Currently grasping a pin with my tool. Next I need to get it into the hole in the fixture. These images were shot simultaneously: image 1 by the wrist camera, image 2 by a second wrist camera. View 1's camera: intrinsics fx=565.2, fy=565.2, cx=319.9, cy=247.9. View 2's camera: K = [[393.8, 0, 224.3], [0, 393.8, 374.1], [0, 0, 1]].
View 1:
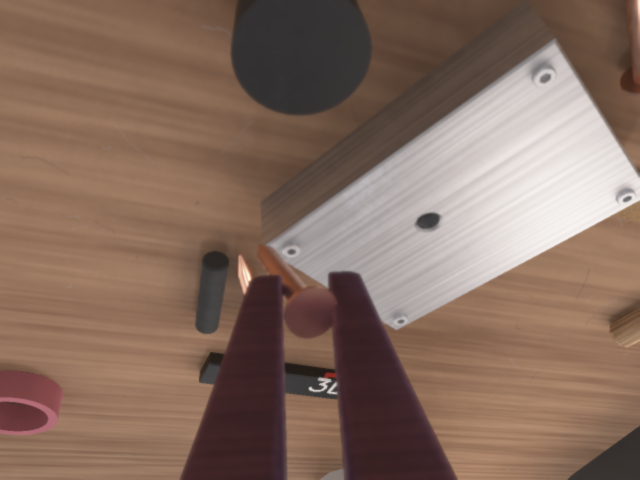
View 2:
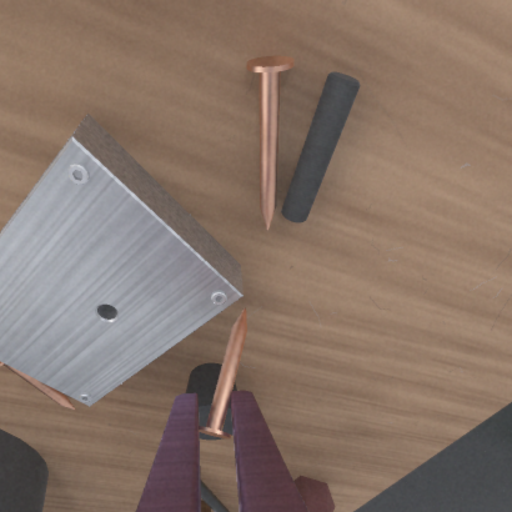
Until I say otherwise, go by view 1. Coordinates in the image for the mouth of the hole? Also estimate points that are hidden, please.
(428, 222)
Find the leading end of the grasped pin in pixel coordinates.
(259, 245)
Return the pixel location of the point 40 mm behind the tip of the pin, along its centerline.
(310, 310)
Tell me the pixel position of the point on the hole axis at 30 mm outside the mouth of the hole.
(457, 316)
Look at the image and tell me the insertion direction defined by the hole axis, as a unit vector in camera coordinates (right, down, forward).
[-0.10, -0.75, 0.66]
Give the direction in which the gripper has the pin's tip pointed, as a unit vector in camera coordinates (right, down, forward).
[-0.35, -0.33, 0.88]
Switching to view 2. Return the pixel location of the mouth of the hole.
(107, 313)
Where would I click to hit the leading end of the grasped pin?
(245, 308)
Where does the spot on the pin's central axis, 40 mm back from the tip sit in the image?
(213, 429)
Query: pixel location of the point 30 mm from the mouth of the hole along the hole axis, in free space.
(88, 383)
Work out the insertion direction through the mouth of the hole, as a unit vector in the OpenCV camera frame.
[-0.02, -0.75, 0.66]
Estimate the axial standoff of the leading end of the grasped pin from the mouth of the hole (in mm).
1.6 mm
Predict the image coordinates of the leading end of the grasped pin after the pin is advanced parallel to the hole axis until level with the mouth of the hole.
(244, 305)
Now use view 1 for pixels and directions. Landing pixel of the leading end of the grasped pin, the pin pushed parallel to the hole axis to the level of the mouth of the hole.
(259, 240)
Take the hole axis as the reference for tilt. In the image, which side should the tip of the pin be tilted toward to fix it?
Right
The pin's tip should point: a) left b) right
b
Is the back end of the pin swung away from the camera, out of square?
No
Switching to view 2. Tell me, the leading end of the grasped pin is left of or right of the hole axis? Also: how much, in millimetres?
right, 43.8 mm
